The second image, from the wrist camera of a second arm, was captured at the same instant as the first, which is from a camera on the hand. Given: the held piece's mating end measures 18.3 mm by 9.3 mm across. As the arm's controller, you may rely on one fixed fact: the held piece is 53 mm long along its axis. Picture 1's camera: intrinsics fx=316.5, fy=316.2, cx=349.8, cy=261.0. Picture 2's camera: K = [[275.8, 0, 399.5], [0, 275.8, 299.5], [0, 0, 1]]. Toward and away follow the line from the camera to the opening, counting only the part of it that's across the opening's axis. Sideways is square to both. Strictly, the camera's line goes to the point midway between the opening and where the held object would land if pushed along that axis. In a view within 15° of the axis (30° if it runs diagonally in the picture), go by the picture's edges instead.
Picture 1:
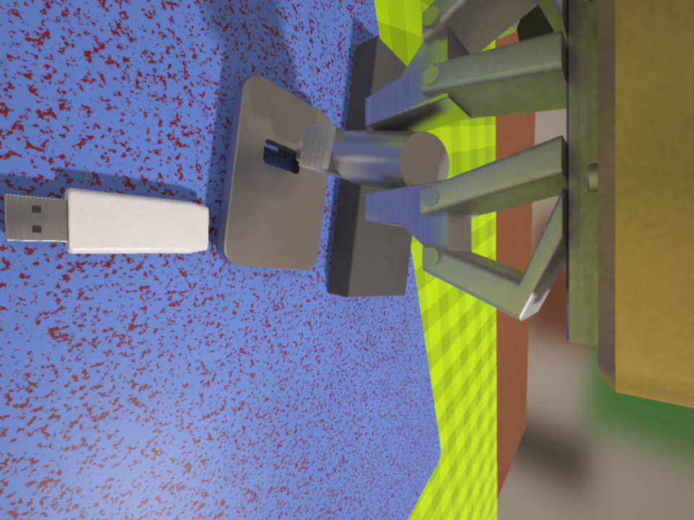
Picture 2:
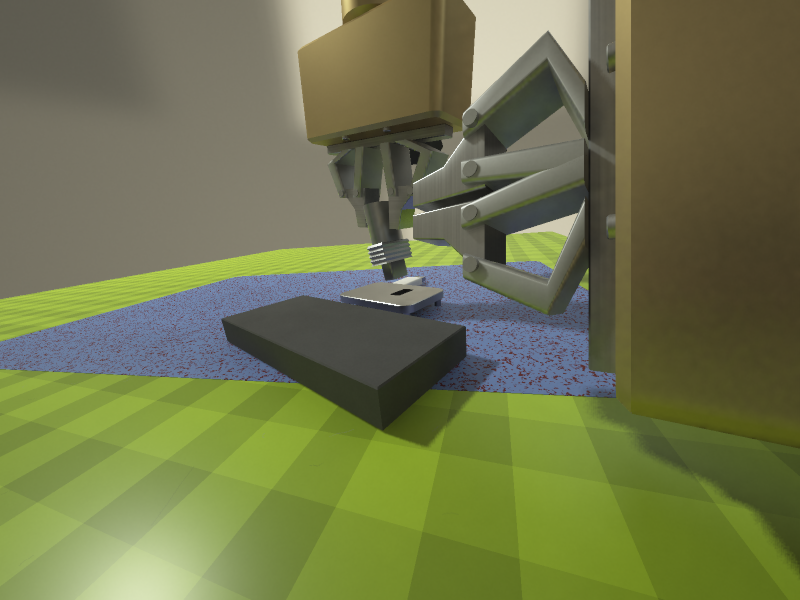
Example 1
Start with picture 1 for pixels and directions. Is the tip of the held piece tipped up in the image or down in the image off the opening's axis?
Up
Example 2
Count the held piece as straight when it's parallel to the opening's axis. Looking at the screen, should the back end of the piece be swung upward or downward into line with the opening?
upward
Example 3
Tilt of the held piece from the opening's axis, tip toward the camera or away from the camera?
Away
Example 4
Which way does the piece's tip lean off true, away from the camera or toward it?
Away
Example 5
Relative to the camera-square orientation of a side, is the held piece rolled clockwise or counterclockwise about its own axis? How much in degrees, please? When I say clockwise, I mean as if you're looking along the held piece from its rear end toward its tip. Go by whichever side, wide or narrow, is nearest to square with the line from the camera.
Clockwise, 10 degrees
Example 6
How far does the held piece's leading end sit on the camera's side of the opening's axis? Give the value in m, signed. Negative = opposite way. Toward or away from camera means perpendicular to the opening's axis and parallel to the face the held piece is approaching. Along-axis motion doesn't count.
-0.006
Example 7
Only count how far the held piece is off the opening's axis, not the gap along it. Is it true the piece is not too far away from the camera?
No
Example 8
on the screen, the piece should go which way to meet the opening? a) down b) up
b
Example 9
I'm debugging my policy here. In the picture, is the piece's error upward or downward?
Downward
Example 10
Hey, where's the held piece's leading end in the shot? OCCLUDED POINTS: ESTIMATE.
(314, 154)
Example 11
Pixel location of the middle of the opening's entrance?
(283, 157)
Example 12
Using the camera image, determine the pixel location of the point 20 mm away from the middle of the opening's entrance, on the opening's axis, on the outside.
(315, 150)
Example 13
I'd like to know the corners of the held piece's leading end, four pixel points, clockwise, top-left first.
(299, 137), (331, 149), (327, 170), (295, 160)
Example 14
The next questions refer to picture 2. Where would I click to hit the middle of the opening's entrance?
(401, 292)
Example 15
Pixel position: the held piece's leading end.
(396, 277)
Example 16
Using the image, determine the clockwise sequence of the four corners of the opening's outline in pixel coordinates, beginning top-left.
(389, 294), (404, 288), (414, 289), (398, 295)
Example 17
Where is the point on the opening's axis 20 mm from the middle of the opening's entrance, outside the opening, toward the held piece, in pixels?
(399, 266)
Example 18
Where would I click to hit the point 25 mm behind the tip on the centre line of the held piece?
(388, 244)
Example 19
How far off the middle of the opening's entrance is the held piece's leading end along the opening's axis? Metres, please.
0.012 m
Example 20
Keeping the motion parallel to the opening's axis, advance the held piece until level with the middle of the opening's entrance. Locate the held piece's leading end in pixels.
(398, 294)
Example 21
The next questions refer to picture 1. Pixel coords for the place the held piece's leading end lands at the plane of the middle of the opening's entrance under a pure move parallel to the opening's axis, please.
(294, 158)
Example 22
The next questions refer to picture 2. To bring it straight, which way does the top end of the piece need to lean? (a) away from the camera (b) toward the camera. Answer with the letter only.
b
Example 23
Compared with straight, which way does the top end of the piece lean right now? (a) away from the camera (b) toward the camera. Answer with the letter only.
a
